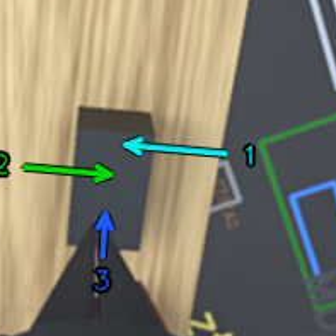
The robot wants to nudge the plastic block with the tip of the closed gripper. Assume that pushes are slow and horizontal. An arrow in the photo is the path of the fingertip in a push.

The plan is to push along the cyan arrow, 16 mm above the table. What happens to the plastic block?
It slides, and turns counterclockwise by about 20° (seen from above).
